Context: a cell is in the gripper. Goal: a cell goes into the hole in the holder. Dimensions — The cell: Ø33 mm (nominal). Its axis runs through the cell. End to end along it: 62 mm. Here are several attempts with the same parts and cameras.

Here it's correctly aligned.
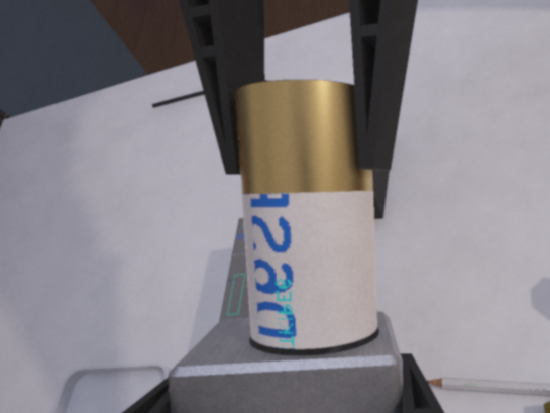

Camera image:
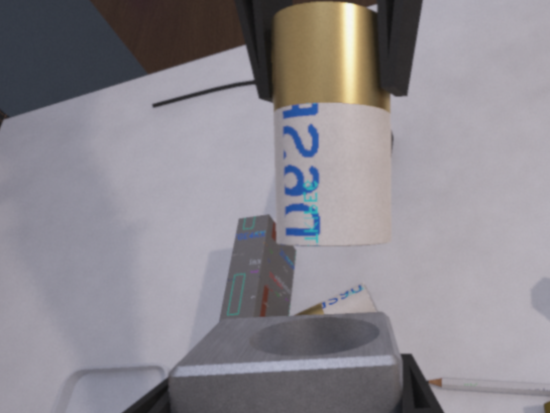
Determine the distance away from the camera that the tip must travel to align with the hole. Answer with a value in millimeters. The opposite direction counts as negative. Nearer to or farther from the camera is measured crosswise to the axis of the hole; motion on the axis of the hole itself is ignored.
-13.9
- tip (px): [334, 242]
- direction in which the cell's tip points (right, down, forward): [0.01, 1.00, 0.08]

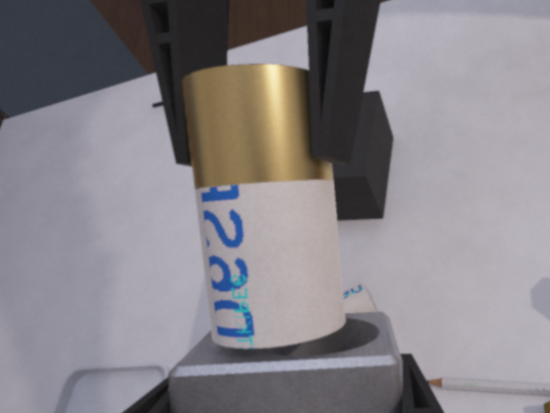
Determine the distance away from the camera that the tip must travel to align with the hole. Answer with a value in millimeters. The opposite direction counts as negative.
+3.6
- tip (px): [280, 328]
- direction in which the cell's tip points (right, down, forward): [0.07, 0.99, 0.11]

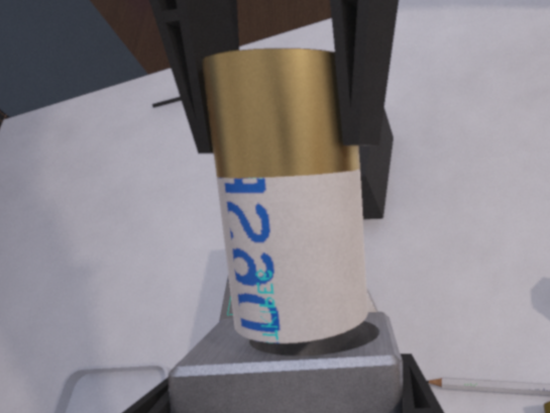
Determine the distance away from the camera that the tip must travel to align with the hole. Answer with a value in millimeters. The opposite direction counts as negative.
+5.6
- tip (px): [302, 317]
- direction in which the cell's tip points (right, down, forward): [0.04, 0.97, 0.22]

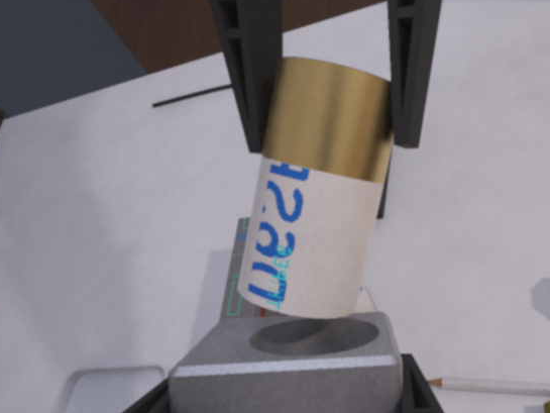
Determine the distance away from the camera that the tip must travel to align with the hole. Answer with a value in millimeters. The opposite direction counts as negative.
-8.9
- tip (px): [298, 297]
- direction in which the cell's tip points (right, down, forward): [-0.22, 0.96, 0.16]

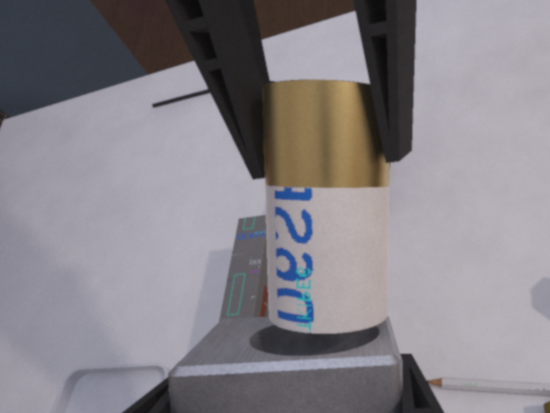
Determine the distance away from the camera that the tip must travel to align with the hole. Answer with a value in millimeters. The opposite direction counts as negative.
-7.6
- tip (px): [329, 314]
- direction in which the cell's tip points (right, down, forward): [-0.01, 0.99, 0.17]

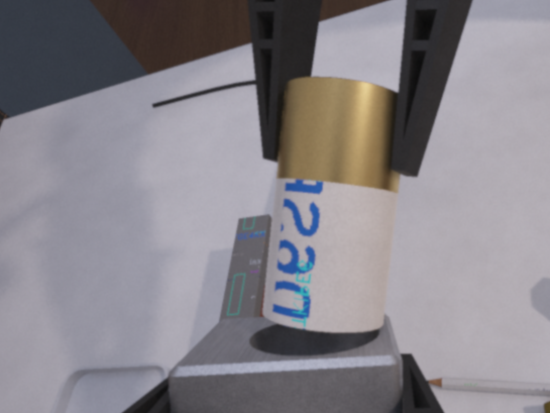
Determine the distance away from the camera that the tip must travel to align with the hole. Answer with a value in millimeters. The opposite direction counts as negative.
-4.9
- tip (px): [323, 318]
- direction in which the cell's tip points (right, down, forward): [-0.11, 0.99, 0.06]
